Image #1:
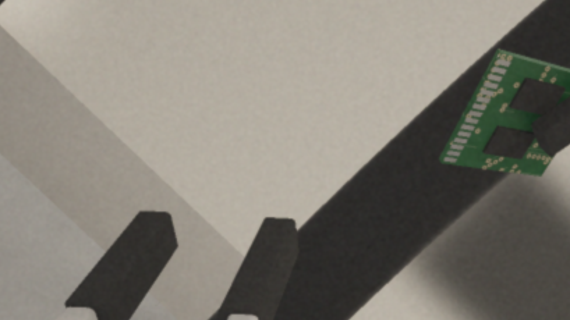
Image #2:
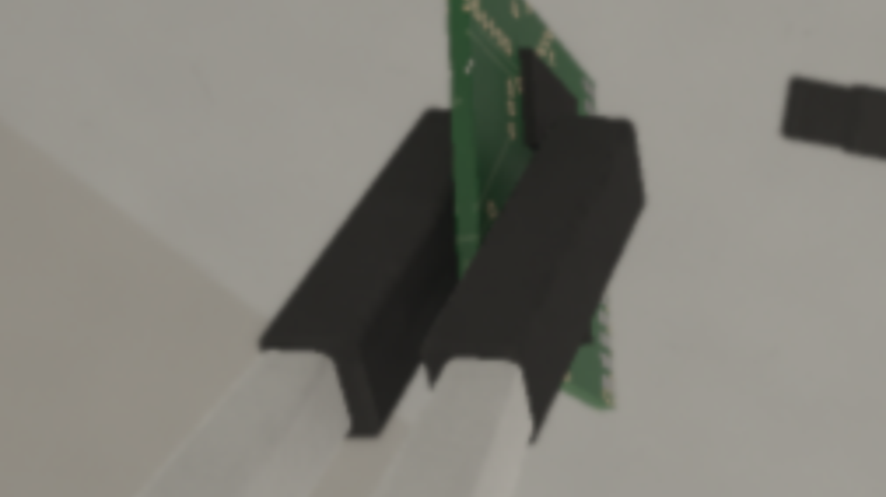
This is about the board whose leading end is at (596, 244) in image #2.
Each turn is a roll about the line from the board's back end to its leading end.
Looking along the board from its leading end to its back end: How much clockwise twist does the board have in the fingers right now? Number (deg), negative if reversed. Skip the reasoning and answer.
9

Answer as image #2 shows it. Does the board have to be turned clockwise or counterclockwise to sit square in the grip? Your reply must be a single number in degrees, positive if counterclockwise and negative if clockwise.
-9

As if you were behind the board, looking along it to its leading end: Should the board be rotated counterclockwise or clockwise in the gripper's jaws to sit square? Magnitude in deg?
9 degrees clockwise

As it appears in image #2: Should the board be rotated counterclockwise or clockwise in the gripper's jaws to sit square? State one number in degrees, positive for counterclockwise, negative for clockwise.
-9
